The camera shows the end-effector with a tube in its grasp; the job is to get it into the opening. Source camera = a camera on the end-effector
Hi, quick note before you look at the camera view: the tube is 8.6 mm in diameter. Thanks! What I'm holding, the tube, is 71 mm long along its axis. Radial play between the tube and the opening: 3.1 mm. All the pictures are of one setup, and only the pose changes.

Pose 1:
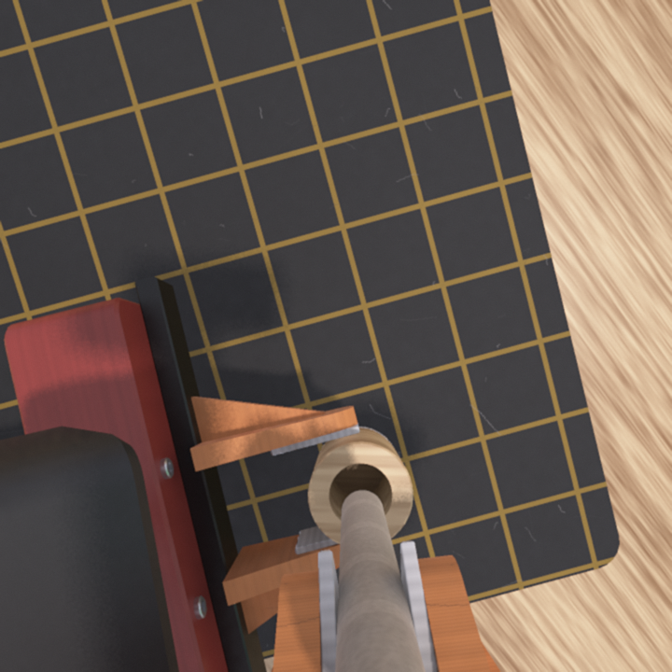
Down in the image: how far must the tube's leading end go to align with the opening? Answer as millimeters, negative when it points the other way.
0.0

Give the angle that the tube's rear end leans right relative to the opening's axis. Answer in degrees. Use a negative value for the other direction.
0

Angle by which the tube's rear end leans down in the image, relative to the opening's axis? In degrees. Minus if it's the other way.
0

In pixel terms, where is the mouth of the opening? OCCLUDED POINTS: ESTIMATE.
(360, 495)

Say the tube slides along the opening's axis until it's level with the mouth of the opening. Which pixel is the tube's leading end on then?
(360, 495)

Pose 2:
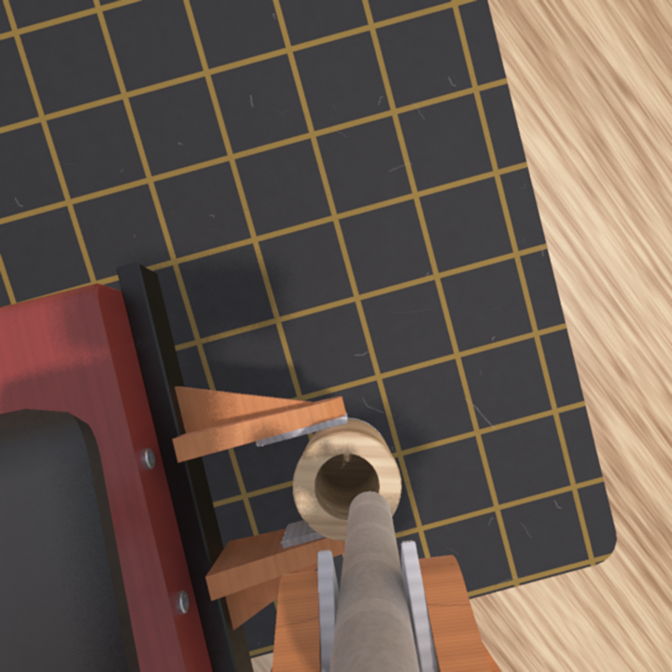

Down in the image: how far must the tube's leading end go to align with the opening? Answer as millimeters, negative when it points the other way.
-3.2

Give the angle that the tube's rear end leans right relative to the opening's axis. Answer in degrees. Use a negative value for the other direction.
-2

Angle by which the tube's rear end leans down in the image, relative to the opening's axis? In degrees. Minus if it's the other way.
0

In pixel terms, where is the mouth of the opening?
(347, 486)

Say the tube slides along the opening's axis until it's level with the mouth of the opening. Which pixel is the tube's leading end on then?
(367, 500)

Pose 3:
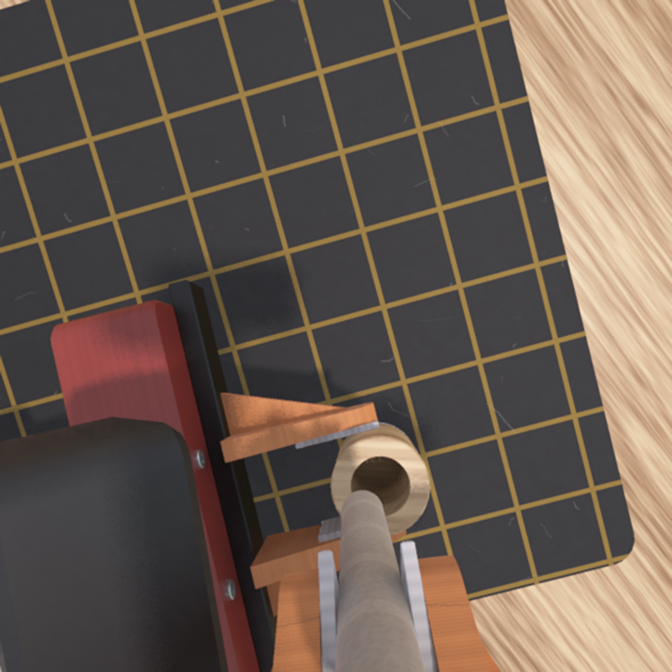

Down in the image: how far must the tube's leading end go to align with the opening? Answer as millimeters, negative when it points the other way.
-0.4

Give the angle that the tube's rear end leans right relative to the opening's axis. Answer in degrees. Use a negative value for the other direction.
2

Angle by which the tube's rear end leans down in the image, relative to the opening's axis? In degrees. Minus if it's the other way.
0

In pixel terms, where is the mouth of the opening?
(380, 486)

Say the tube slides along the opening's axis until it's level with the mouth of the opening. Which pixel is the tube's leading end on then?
(362, 488)

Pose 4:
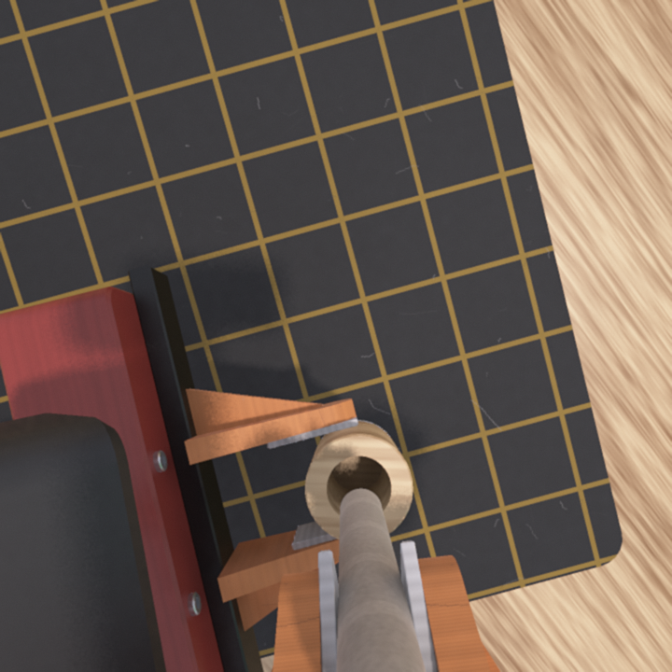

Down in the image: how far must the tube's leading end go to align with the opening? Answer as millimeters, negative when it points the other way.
-1.9

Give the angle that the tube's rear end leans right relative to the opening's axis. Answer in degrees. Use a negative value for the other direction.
0

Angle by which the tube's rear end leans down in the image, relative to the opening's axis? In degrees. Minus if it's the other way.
1

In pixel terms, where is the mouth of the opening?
(359, 488)

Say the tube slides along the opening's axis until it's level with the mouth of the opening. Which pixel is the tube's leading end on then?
(359, 497)

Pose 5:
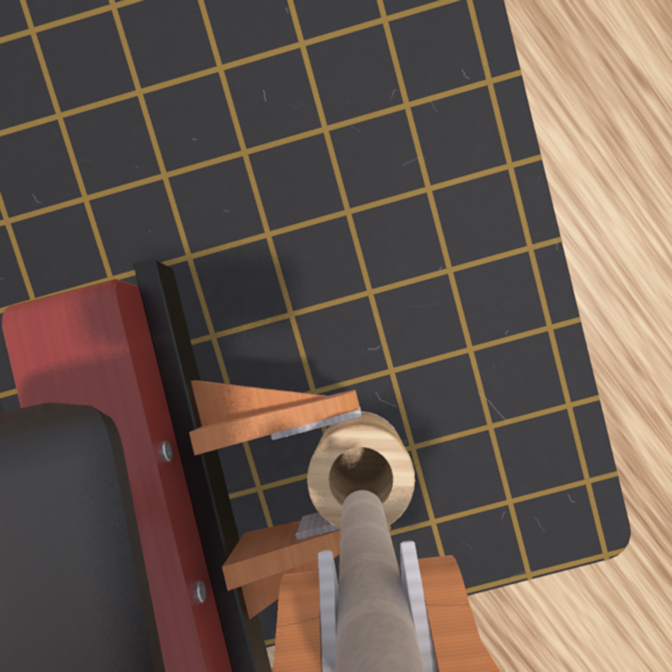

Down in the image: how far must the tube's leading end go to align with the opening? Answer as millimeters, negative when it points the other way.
-4.1

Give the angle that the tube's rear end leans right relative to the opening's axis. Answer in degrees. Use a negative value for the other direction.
1

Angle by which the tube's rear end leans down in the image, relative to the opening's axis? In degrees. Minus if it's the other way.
-1

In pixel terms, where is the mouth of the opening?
(361, 479)

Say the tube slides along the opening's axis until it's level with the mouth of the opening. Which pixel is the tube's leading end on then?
(362, 497)

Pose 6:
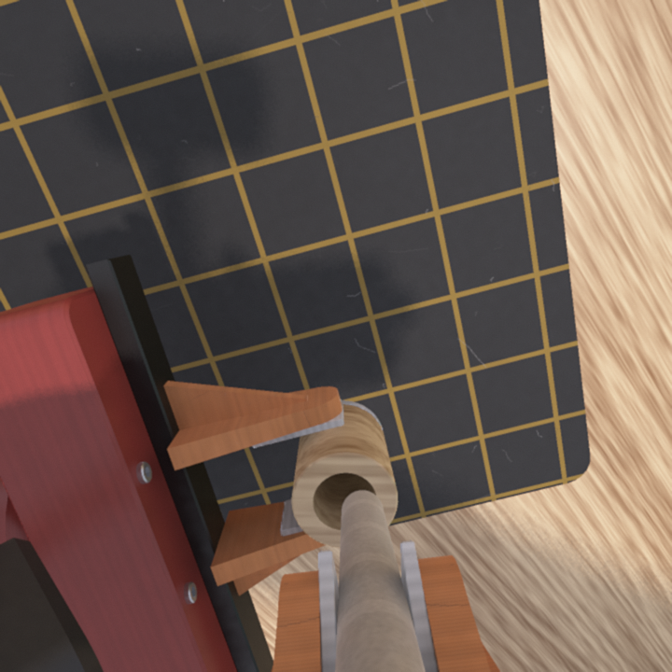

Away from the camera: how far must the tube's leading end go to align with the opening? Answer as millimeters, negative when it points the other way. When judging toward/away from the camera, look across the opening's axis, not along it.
4.5

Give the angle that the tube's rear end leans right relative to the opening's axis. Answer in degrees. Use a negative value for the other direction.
0

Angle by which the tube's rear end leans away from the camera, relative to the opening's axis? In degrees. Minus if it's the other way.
-17

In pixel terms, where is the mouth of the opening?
(345, 502)

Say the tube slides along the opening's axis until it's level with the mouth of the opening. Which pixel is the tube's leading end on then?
(359, 482)

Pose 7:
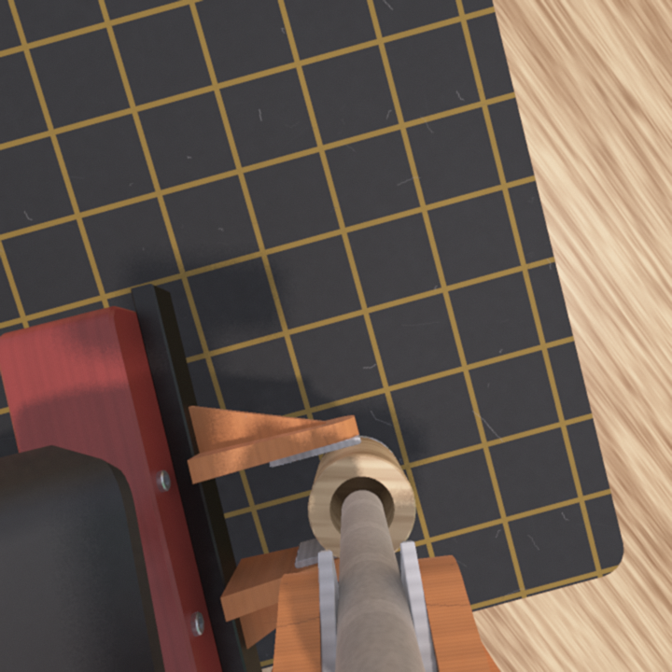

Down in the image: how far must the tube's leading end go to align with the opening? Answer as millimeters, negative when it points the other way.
2.4

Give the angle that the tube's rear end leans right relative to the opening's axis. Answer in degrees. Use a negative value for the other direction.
0

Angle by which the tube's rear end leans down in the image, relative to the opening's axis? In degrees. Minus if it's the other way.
0

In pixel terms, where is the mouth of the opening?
(362, 509)

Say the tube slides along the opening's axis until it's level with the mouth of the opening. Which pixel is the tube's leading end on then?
(361, 498)

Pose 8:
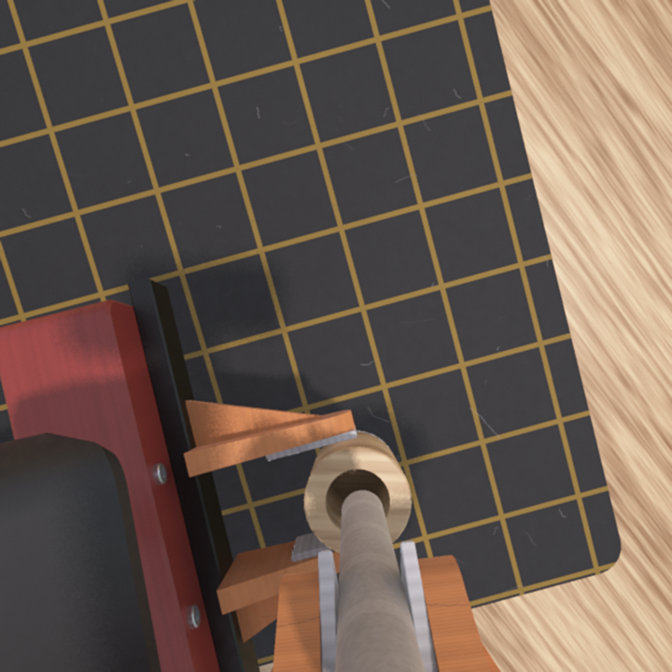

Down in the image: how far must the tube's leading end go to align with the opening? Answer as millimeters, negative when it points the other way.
0.8

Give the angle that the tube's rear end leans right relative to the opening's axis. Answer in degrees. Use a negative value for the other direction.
0

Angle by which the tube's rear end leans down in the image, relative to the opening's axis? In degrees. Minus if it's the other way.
0

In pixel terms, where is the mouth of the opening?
(357, 501)

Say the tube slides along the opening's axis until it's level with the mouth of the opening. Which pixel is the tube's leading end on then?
(361, 498)
